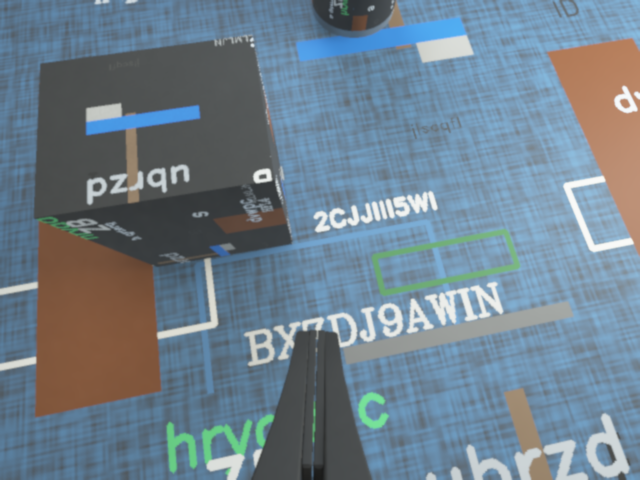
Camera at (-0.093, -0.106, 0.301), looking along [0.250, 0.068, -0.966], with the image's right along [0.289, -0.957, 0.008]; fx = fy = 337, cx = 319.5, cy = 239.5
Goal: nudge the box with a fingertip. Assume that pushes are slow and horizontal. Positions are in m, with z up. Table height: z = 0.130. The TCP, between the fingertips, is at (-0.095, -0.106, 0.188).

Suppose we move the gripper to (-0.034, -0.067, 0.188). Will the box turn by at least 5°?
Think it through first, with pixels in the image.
The push goes from (317, 338) to (264, 142).
In the image, it goes mostly up.
The center of mass is at (195, 174). Projected to the push's height, it's at (176, 150).
The push's line passes right of the center of mass.
Pushing up, right of the center of mass, turns it counterclockwise.
Answer: Yes
